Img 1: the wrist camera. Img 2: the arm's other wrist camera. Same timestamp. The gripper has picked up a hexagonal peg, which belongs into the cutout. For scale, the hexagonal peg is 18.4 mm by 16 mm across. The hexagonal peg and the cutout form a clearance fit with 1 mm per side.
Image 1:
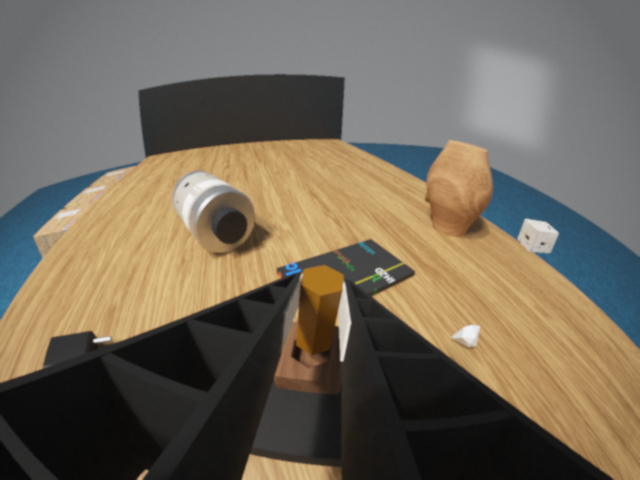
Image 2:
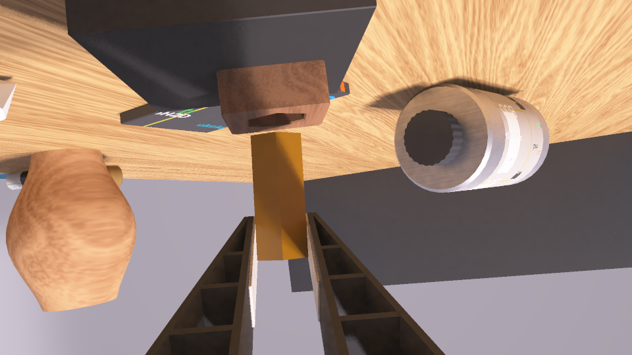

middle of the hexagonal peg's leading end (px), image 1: [313, 340]
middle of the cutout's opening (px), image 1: [311, 349]
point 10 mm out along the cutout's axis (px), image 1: [311, 338]
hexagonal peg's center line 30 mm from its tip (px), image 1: [320, 296]
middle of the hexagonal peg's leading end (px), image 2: [275, 136]
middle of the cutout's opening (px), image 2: [276, 120]
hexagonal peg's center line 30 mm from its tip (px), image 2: [281, 228]
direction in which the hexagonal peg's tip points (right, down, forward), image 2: [-0.06, -1.00, 0.08]
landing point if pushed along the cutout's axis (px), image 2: [274, 122]
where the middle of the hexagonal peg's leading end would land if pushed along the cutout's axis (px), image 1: [313, 345]
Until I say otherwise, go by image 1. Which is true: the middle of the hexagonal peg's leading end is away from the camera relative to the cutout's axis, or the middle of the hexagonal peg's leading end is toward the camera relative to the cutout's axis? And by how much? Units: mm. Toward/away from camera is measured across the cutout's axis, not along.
away, 3 mm
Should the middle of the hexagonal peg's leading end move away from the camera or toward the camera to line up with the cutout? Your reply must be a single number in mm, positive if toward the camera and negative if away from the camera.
3
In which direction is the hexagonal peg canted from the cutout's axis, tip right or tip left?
left
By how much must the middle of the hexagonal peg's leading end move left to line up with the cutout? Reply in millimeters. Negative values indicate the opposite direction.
1
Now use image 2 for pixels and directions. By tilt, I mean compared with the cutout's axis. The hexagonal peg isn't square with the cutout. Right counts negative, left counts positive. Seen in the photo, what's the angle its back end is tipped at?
3.7°
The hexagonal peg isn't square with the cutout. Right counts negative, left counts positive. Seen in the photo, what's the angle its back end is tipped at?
3.7°
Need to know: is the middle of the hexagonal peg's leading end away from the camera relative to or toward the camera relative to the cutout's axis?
away
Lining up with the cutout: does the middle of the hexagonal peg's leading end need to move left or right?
right
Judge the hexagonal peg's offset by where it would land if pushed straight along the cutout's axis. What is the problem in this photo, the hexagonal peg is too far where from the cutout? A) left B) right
A
